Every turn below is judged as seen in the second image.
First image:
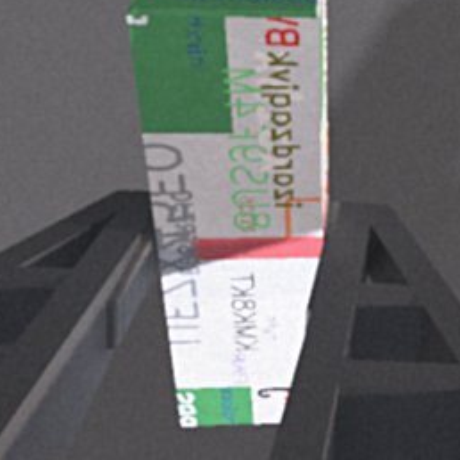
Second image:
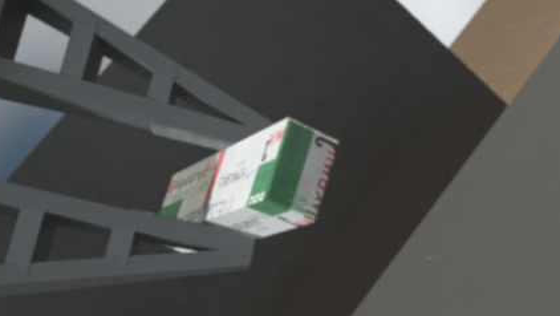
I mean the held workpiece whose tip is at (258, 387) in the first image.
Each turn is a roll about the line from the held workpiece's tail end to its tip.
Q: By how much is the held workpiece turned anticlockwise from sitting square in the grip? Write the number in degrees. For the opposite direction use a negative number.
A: -5
